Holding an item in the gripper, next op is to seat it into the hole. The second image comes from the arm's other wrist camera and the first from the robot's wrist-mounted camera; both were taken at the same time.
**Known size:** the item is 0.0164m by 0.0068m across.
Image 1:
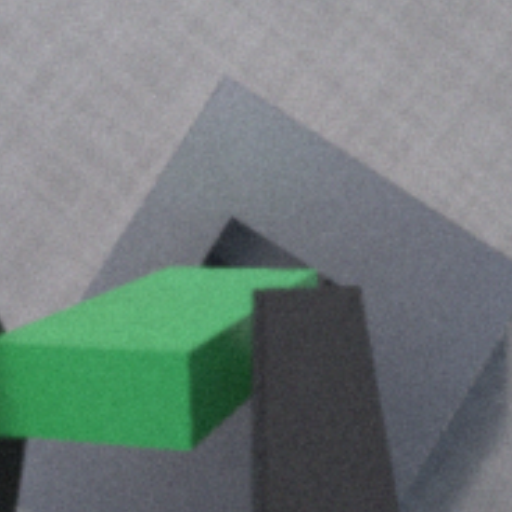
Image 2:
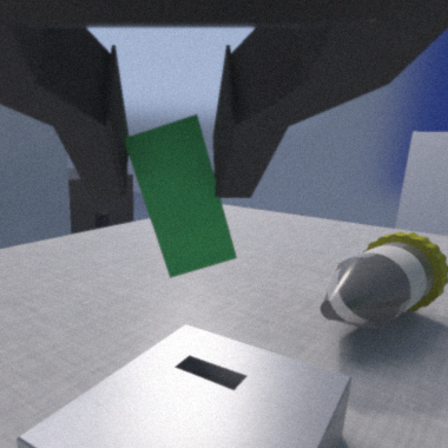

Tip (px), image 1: [242, 301]
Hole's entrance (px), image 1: [270, 276]
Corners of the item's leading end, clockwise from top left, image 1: [169, 267], [316, 270], [318, 337], [171, 330]
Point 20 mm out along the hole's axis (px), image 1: [271, 303]
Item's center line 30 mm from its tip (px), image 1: [105, 381]
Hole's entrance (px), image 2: [210, 371]
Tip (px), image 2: [202, 263]
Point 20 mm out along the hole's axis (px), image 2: [213, 299]
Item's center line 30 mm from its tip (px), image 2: [164, 140]
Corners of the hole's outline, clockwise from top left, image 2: [173, 367], [189, 354], [247, 375], [234, 391]
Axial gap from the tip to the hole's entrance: 28.6 mm
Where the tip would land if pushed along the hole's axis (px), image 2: [197, 367]
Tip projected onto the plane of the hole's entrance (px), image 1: [247, 262]
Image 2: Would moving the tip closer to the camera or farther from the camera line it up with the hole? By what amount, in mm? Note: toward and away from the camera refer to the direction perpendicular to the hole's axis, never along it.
Closer, 1.6 mm
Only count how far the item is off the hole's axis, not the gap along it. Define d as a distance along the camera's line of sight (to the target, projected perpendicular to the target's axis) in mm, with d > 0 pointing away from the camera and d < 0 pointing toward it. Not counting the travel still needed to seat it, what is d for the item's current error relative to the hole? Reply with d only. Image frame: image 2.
1.6
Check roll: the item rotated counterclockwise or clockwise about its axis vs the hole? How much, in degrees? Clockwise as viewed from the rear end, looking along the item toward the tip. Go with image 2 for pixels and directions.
Counterclockwise, 34°
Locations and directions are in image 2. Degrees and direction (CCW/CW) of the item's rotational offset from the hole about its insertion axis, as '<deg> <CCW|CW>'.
34 CCW
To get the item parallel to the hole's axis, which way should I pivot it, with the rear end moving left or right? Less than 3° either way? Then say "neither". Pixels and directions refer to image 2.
Right
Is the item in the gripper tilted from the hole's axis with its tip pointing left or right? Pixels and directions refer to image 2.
Right
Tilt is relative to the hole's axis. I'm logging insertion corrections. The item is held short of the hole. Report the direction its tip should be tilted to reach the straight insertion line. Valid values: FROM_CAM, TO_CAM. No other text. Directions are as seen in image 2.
TO_CAM
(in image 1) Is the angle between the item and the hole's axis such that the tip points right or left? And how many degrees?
Right, 19°
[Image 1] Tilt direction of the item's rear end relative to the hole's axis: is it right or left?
Left
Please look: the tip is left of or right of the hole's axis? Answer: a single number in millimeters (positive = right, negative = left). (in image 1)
-3.1
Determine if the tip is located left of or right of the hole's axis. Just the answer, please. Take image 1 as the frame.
Left
